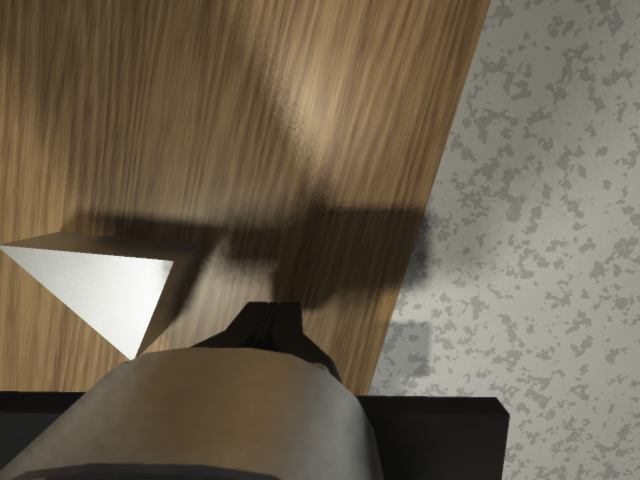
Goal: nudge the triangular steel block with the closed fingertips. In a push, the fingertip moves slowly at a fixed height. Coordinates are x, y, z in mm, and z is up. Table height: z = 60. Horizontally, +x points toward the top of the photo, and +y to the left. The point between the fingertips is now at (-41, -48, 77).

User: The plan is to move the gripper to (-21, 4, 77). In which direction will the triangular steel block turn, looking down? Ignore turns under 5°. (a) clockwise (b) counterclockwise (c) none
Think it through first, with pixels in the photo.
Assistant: The push goes from (274, 321) to (131, 270).
In the photo, it goes mostly left.
The center of mass is at (124, 279). Projected to the push's height, it's at (119, 281).
The push's line passes above the center of mass.
Pushing left, above the center of mass, turns it counterclockwise.
Answer: b
